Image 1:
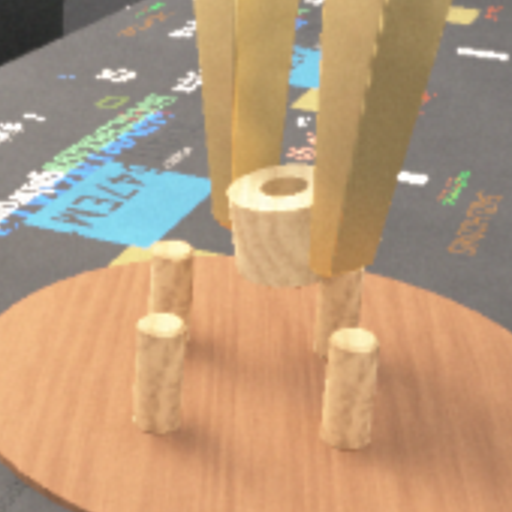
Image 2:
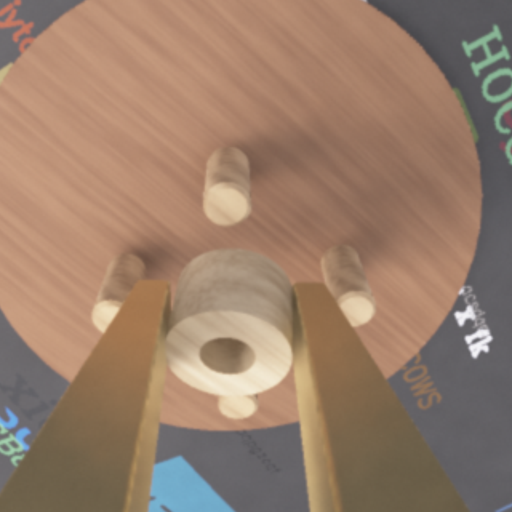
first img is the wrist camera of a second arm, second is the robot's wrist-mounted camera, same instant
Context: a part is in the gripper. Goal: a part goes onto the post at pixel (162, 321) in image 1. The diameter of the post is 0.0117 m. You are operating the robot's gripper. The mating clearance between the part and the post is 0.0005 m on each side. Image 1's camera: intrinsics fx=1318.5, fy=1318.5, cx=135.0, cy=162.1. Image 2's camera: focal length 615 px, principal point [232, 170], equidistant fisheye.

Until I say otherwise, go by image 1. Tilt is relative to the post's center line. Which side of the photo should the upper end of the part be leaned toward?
The right.

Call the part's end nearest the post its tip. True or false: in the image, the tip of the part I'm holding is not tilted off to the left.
True

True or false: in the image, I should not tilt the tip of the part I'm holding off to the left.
False

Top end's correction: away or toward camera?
away

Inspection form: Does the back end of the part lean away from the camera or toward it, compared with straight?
The back end leans 3° toward the camera.

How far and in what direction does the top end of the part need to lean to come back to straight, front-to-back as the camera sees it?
3° away from the camera

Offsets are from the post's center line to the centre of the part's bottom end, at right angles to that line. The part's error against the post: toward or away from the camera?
Away

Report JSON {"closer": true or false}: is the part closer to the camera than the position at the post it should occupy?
{"closer": false}

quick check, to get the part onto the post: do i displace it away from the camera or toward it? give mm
toward the camera, 30.5 mm

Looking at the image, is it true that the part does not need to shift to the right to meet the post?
Yes
